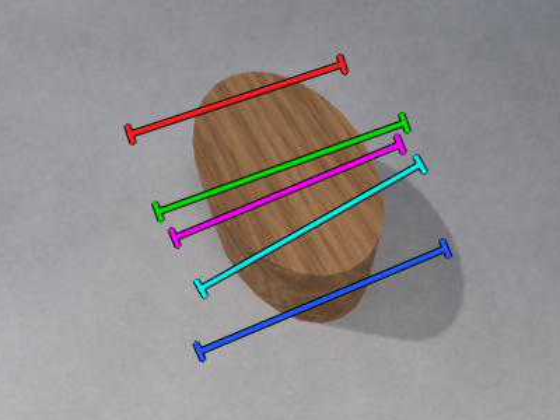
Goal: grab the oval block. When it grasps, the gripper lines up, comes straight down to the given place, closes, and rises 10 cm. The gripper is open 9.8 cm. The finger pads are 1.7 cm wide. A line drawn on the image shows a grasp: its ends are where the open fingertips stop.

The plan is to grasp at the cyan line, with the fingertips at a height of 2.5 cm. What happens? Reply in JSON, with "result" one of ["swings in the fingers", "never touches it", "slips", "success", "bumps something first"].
{"result": "success"}
